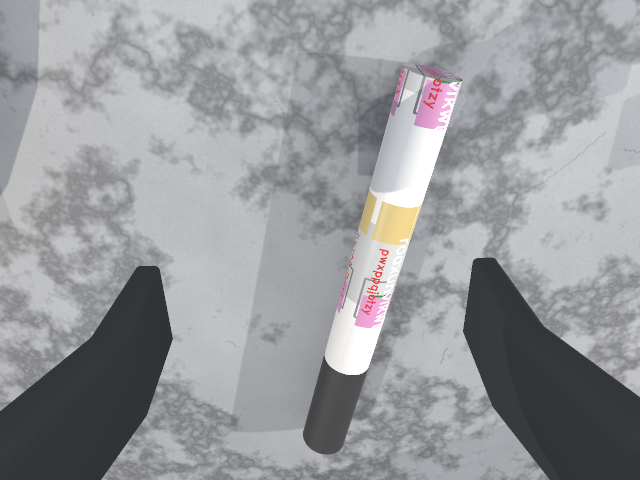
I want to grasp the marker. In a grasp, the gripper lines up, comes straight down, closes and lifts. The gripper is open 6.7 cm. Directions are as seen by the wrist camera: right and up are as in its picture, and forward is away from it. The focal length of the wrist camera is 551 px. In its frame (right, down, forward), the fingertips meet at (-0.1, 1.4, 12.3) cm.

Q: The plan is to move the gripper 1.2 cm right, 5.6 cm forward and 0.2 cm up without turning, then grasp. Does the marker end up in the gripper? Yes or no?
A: Yes
